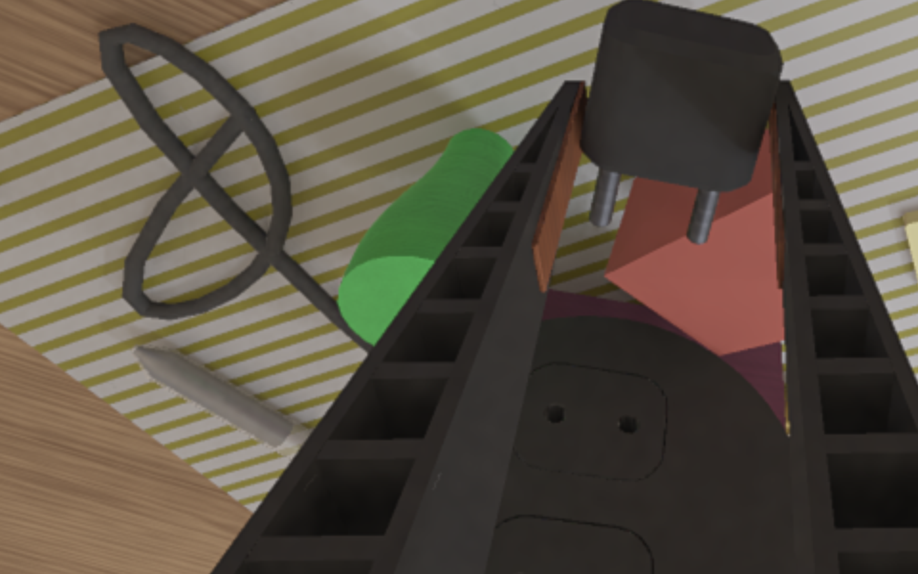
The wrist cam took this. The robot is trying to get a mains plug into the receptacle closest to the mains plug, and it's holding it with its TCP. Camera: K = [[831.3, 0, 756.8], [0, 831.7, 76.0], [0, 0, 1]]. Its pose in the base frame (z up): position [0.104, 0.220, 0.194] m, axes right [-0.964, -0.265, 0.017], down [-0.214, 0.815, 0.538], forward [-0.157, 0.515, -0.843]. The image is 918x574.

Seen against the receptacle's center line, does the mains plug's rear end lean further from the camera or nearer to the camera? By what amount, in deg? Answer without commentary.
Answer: 11° further
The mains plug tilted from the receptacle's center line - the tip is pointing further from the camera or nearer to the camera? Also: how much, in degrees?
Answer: 11° nearer
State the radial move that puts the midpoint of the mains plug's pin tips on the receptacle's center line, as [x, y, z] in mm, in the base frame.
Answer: [-0.3, 0.0, -14.7]
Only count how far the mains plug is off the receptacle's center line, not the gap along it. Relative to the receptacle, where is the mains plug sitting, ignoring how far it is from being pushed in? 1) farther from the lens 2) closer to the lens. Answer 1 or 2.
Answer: 2
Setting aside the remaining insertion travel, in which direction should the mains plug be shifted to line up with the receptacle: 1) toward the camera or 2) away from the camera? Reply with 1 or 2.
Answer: 2
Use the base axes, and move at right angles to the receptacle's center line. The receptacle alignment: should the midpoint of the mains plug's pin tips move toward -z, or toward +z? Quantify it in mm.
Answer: 14.7 mm -z
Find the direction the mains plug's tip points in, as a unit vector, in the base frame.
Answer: [-0.01, 0.98, 0.19]
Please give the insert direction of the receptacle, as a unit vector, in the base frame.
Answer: [0.00, 1.00, 0.00]
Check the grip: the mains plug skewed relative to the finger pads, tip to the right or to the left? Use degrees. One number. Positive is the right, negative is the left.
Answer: -14
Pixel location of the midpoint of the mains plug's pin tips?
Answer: [648, 230]
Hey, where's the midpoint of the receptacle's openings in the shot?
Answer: [592, 418]
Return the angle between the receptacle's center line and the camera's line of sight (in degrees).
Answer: 35
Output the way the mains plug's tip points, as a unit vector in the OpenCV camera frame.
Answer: [-0.25, 0.91, 0.34]
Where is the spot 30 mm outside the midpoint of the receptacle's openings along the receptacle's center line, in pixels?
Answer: [613, 343]
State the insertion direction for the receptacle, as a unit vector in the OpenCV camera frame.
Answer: [-0.26, 0.82, 0.51]
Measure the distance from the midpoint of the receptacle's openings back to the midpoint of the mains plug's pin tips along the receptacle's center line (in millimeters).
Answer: 81.6
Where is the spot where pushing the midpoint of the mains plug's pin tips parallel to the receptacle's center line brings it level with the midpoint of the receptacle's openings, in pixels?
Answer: [582, 471]
